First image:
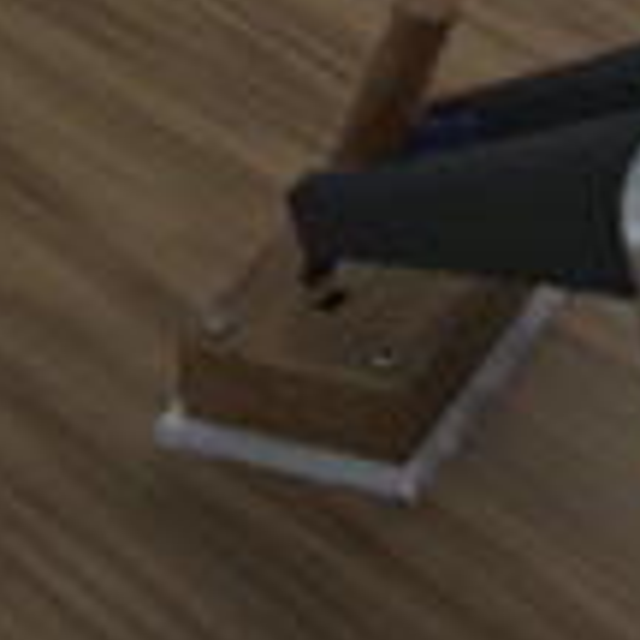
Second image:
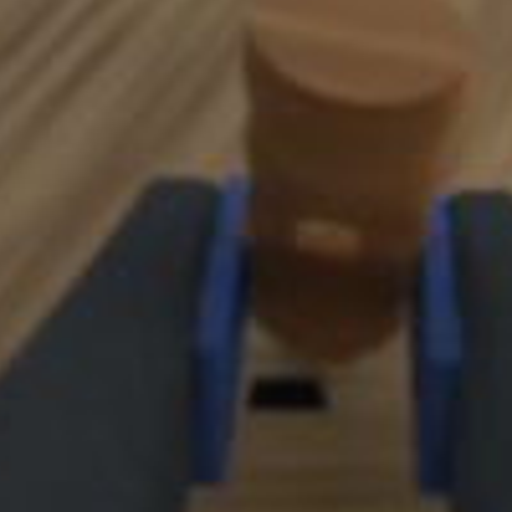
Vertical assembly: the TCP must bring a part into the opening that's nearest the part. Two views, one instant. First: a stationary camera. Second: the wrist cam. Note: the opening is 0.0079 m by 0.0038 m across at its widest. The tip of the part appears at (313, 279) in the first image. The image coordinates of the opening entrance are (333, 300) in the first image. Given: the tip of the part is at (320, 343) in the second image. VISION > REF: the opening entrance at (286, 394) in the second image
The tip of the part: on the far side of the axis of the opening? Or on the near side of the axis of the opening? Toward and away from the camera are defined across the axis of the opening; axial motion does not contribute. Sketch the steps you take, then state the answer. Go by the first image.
The first image: tip at (313, 279), opening at (333, 300)
The second image: tip at (320, 343), opening at (286, 394)
Let g be the gap along the axis, d the offset away from the first image's camera, and s the offset to the right in the first image
s ≈ -3.4 mm
In the first image it looks 3.7 mm out along the axis: 0.85 g + 0.53 d = 3.7
In the second image it looks 3.2 mm across the axis (right is positive): 0.87 d + 0.49 s = 3.2
Solving: g = 0.9 mm, d = 5.6 mm
Final answer: Far side

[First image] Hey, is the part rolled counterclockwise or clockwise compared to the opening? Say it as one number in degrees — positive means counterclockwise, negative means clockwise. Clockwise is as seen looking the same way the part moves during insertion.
-15

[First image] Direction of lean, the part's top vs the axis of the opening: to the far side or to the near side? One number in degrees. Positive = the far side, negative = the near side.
-10

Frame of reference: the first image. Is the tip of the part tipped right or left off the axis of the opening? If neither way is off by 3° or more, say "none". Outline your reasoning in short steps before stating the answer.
Tip at (313, 279)
50 mm back along its center line: (403, 64)
If it were straight, that would be at (306, 27)
The difference has a component of 96.3 px right
At about 5.84 px/mm, that's 96.3 / 5.84 = 16.5 mm
Its top leans asin(16.5 / 50) = 19° that way, so its tip points left
Final answer: Left
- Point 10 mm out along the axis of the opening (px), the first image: (332, 250)
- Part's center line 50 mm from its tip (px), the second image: (347, 133)
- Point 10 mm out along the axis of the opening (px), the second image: (287, 330)
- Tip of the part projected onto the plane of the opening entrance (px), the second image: (319, 349)
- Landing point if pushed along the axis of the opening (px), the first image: (313, 284)

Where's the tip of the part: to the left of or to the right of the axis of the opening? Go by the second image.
Right

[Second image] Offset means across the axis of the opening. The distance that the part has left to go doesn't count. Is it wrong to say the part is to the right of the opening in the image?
No

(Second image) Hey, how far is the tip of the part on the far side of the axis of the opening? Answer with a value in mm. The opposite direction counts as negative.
5.7
